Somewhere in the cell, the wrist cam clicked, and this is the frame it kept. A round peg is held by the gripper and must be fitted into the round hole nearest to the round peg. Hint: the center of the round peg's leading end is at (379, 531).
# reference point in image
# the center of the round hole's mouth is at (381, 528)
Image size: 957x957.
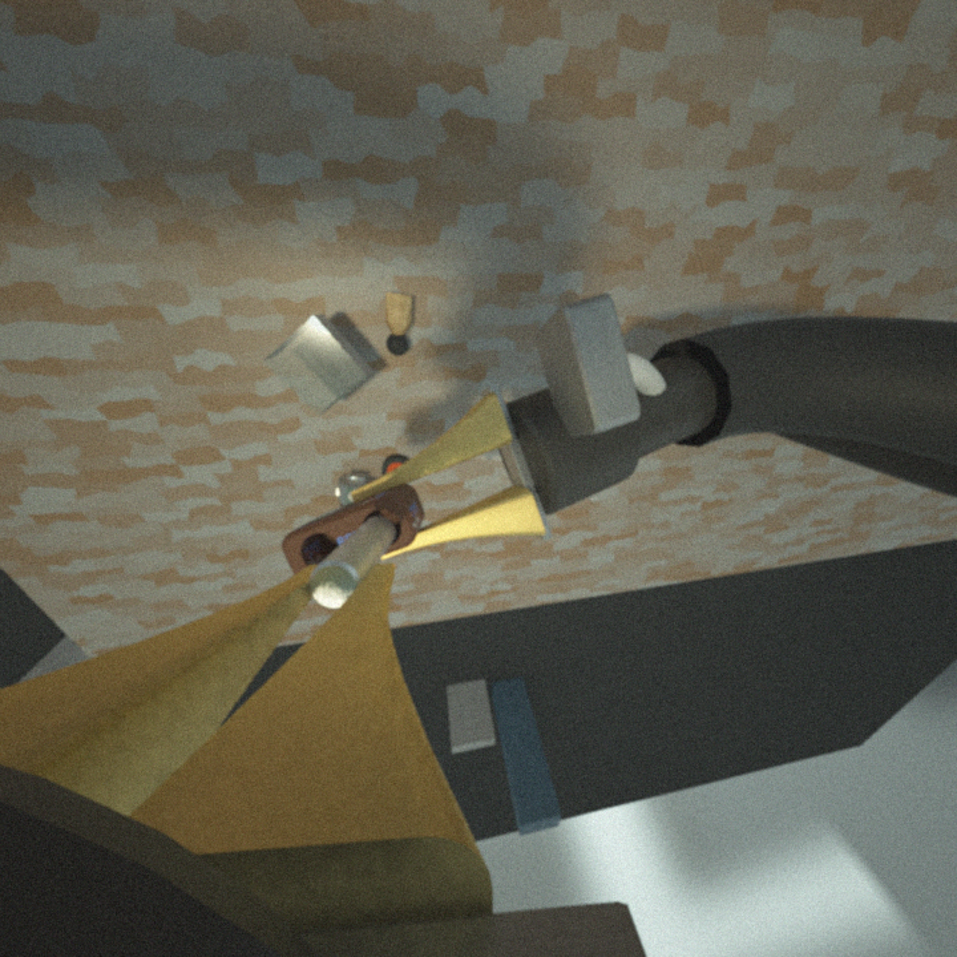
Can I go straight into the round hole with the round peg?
Yes. It's lined up and straight, so guide it straight in.
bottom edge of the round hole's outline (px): (382, 547)
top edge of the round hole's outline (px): (381, 509)
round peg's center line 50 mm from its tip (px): (343, 575)
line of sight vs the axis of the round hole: 19.5 degrees
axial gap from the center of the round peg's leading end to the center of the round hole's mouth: 4.9 mm
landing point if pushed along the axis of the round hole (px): (381, 528)
